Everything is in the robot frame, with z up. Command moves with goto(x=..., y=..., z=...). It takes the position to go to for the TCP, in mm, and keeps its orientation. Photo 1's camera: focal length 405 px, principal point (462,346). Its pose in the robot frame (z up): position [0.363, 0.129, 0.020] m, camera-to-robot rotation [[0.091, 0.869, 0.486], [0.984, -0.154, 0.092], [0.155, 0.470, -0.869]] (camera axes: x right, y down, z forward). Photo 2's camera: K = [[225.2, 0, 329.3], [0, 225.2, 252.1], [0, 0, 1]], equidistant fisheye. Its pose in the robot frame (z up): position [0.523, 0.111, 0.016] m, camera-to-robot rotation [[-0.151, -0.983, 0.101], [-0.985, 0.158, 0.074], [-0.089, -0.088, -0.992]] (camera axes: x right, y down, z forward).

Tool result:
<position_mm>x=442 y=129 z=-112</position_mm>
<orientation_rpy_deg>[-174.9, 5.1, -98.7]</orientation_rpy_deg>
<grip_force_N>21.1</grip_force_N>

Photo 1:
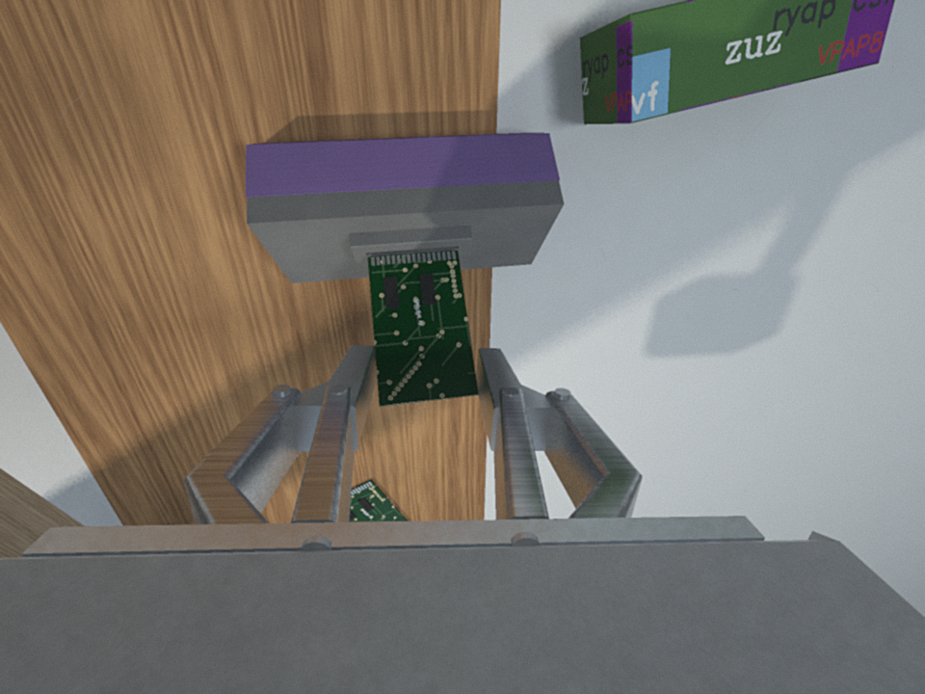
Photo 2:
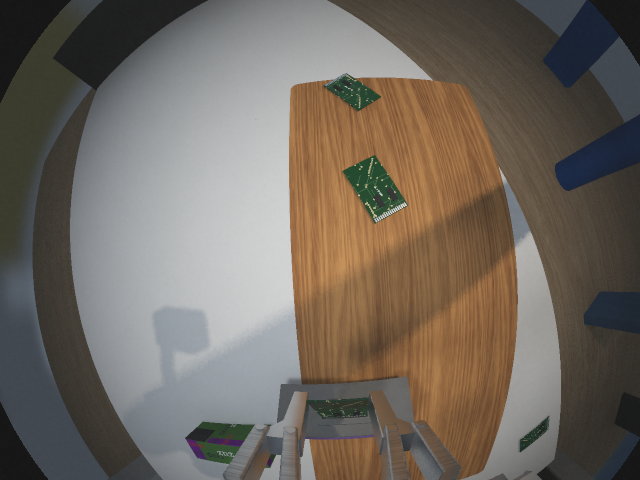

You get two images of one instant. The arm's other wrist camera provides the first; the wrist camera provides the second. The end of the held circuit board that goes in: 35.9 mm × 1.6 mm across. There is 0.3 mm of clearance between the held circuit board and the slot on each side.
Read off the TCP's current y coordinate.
129 mm
